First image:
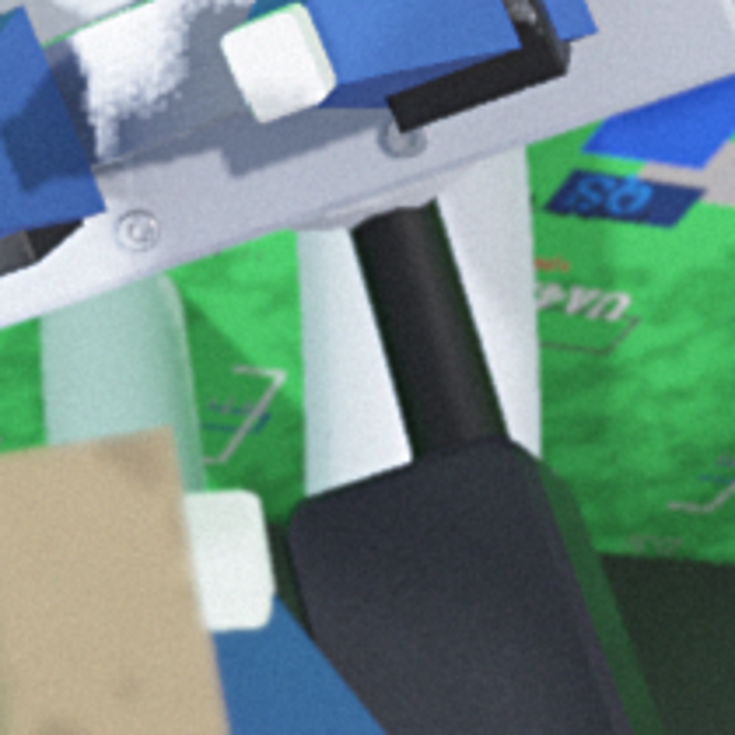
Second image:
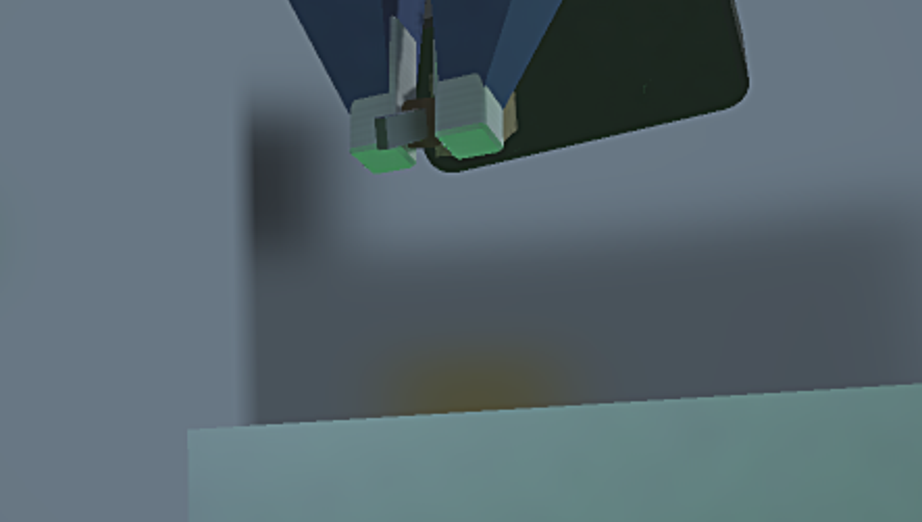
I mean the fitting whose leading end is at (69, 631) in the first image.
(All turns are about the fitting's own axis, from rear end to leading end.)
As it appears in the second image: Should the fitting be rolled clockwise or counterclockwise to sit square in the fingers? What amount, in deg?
6° counterclockwise

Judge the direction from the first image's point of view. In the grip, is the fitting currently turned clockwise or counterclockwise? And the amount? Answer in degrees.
6° counterclockwise

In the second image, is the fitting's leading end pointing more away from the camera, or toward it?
toward
